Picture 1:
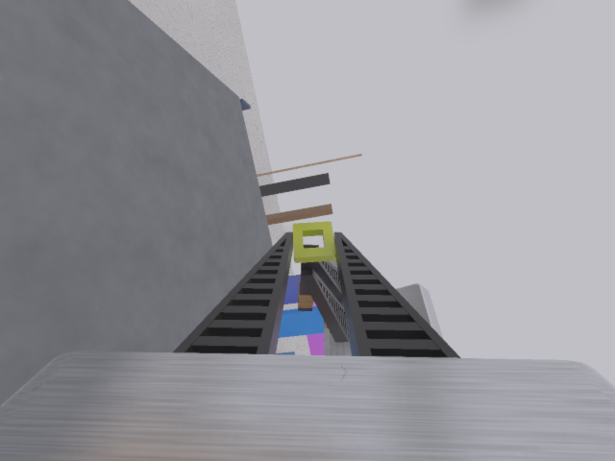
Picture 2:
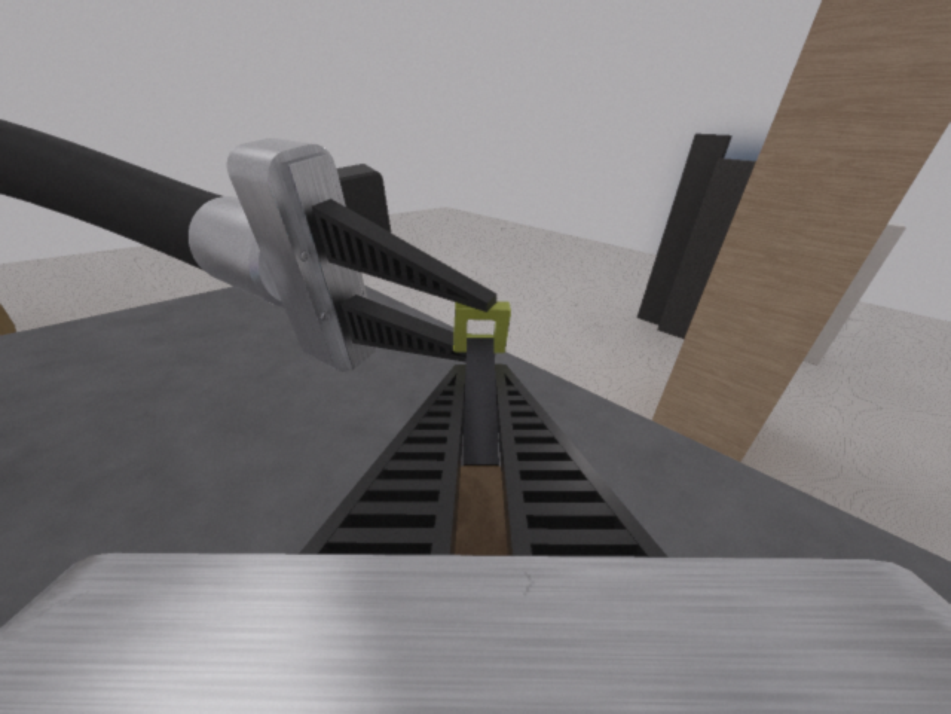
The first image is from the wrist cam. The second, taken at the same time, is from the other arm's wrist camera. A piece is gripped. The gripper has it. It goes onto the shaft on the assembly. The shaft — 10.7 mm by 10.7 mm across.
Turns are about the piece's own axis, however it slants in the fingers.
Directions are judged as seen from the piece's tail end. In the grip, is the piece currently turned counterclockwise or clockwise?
Counterclockwise

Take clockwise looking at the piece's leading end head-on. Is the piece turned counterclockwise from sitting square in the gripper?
No
